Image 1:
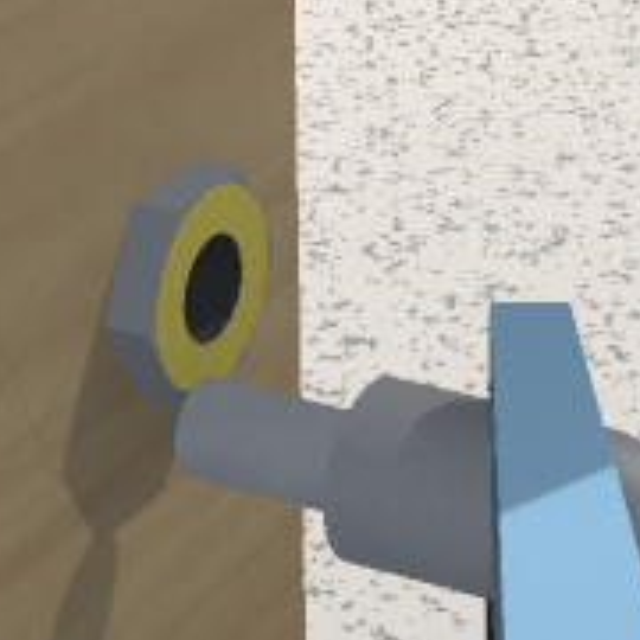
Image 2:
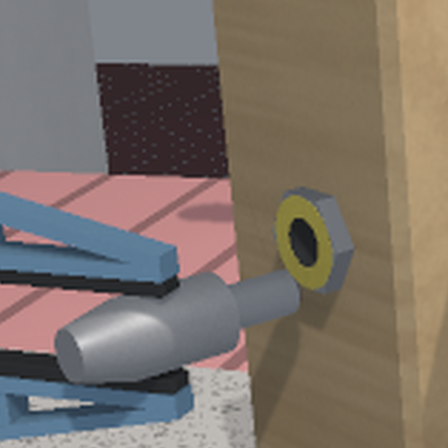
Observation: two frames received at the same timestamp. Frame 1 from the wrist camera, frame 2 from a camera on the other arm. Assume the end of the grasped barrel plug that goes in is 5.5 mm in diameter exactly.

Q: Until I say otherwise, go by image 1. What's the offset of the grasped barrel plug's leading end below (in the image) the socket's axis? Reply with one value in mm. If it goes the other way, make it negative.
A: 7.3
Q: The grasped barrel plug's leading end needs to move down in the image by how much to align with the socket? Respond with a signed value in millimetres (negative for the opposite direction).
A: -7.3
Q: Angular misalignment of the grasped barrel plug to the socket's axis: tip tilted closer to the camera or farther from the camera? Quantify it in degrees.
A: 0 degrees
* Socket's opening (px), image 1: (212, 288)
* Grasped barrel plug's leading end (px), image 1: (188, 423)
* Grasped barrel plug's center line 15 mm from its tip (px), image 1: (437, 486)
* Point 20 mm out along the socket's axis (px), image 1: (552, 365)
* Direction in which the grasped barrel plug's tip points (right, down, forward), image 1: [-0.89, -0.20, 0.42]
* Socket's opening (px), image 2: (303, 242)
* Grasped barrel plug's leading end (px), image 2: (291, 290)
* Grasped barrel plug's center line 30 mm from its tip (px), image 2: (76, 353)
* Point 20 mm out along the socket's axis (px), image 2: (161, 282)
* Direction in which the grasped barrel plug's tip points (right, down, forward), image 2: [0.76, -0.29, 0.58]
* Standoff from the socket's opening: 0.1 mm
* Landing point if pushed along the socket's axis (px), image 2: (292, 289)
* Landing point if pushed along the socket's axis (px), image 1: (185, 423)
